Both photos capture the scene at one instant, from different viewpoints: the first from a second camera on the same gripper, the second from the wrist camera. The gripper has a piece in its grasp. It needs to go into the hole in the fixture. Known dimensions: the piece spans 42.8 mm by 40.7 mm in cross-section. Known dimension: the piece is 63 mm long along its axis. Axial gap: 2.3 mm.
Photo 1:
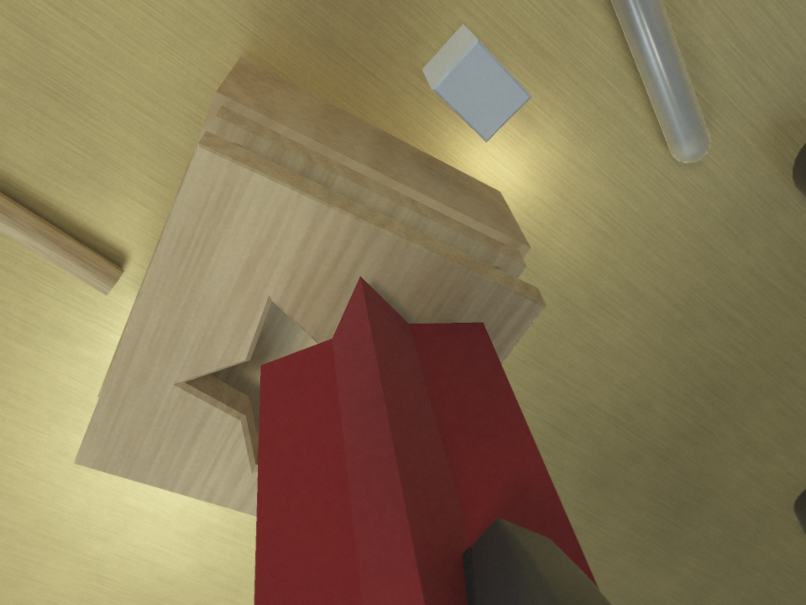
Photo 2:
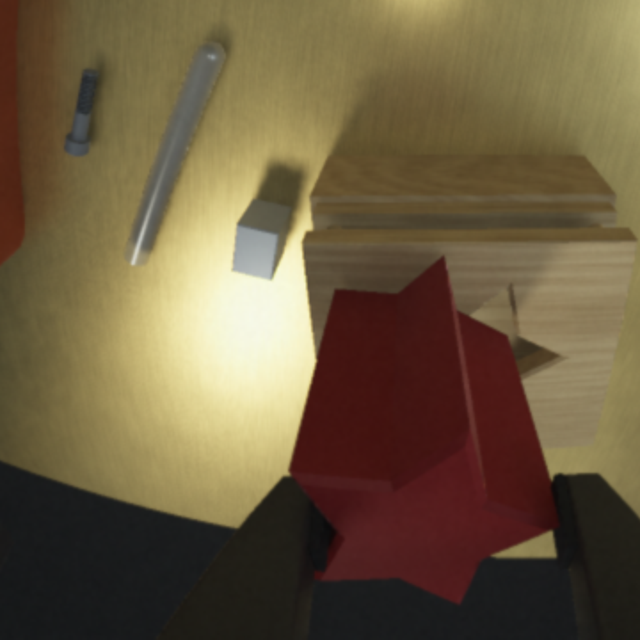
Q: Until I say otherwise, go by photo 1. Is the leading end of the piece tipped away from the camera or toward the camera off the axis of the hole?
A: Toward
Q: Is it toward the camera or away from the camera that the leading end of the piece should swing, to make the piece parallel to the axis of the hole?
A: Away
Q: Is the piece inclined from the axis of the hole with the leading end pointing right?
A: No
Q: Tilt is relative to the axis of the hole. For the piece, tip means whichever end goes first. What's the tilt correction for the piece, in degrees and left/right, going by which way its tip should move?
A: 5° right
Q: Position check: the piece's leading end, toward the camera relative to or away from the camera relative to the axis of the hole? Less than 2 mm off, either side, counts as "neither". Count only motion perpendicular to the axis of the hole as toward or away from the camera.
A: Toward
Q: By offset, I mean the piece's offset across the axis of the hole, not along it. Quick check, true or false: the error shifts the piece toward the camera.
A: True
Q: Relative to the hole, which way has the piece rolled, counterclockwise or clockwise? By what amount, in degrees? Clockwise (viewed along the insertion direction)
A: 0°
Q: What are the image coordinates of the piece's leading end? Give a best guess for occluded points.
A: [377, 366]
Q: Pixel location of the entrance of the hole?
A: [297, 396]
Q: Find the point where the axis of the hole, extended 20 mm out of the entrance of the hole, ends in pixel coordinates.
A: [290, 468]
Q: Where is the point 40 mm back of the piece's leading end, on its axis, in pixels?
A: [411, 543]
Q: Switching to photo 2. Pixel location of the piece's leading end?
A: [414, 334]
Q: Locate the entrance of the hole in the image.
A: [475, 361]
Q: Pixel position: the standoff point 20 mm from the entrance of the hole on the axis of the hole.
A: [482, 415]
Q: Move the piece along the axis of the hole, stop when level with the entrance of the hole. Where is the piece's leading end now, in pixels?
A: [414, 329]
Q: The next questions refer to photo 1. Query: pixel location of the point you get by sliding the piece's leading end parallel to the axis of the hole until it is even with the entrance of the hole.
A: [376, 359]
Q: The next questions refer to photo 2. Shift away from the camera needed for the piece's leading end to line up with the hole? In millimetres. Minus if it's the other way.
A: 11.4
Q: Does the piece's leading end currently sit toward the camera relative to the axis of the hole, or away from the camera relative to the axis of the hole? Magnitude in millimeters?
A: Toward, 11.4 mm
